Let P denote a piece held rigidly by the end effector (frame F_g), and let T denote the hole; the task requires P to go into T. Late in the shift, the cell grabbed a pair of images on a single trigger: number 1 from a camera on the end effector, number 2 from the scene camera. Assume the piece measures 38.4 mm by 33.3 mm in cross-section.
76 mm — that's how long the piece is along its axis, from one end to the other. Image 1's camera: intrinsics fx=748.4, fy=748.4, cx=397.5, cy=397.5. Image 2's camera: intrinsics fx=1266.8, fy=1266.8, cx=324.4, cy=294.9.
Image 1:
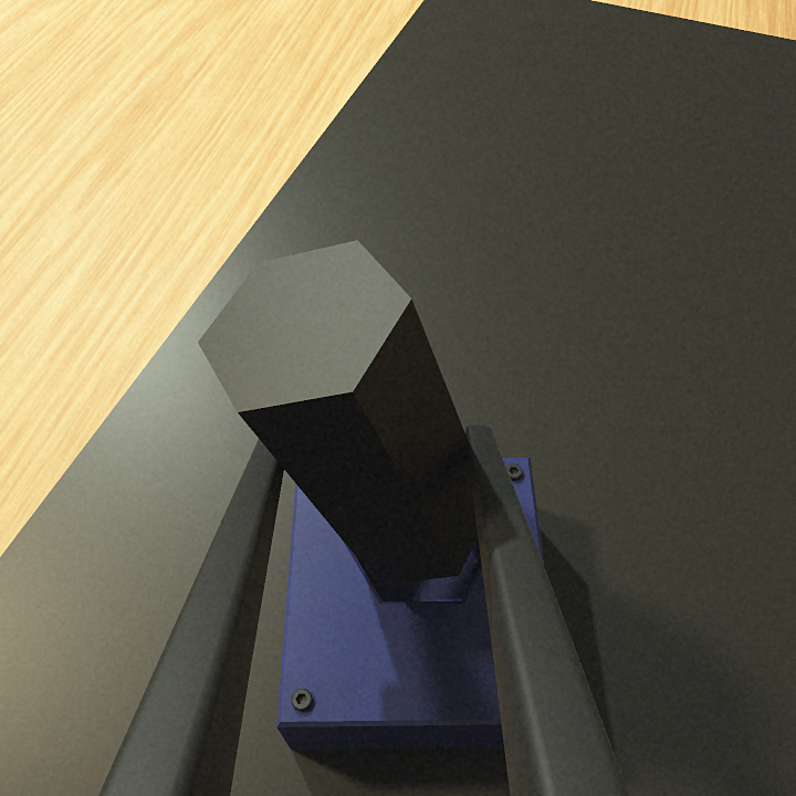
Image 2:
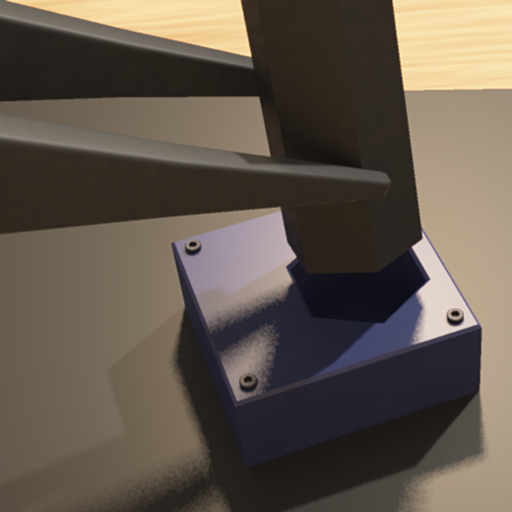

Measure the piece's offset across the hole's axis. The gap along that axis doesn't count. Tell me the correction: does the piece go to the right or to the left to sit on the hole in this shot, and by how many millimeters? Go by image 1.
To the right, 1.1 millimeters
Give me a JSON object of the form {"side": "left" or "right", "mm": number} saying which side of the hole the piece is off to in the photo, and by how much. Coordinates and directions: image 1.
{"side": "left", "mm": 1.1}
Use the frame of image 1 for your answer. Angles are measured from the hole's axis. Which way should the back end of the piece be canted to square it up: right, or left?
It should be canted right.
